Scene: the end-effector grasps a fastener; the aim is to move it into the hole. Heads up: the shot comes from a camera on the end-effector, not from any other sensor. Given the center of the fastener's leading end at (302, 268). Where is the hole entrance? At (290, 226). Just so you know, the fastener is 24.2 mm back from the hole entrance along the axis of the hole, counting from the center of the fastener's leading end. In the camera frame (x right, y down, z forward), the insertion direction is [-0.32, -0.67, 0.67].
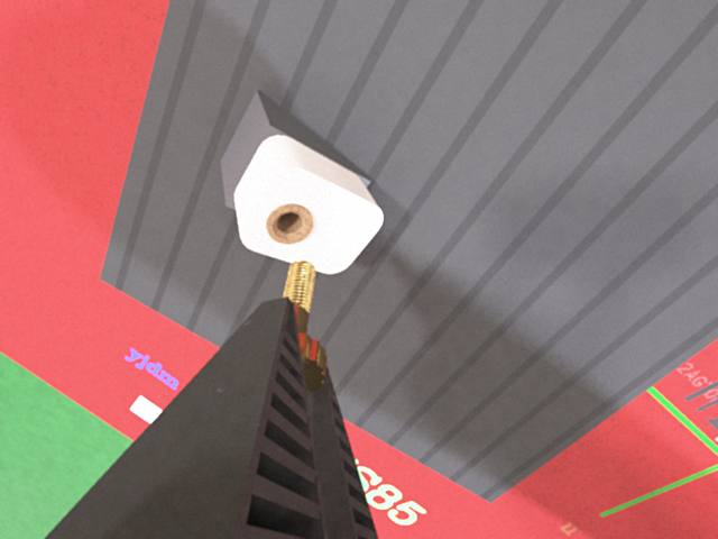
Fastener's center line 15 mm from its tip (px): (296, 304)
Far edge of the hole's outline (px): (293, 235)
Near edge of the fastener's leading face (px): (300, 259)
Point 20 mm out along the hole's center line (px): (302, 262)
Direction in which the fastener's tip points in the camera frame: [0.00, -0.65, 0.76]
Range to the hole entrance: 13.0 cm
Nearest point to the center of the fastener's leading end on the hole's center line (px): (305, 271)
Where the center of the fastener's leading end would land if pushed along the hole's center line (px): (288, 223)
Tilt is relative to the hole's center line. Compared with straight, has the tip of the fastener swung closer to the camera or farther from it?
farther
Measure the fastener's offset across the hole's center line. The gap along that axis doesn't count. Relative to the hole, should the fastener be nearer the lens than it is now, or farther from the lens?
Farther
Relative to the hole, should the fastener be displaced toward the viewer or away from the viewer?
Away from the viewer
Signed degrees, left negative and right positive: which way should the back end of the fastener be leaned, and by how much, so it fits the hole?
+18°
